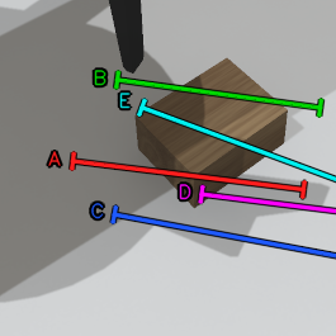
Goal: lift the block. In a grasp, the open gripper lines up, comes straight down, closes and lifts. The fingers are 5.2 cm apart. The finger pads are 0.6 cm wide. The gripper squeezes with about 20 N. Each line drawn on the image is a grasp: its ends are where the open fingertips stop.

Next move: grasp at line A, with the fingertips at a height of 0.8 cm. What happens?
It slips out as the fingers close.
